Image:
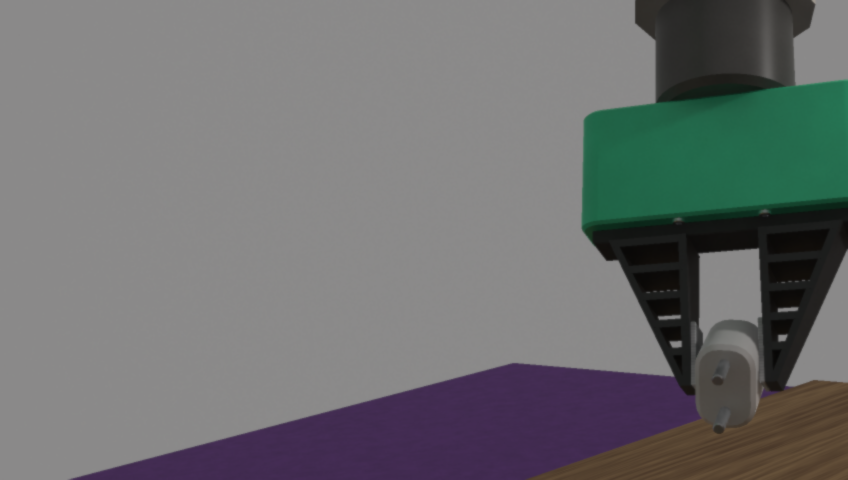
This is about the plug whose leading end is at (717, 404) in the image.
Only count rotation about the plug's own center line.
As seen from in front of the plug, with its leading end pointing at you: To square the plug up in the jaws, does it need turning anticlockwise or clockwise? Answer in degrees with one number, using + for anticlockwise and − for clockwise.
6
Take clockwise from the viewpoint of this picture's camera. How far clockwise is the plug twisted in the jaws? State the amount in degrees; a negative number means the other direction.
6
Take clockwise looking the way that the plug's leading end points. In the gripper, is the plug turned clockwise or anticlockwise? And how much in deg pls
6 degrees anticlockwise
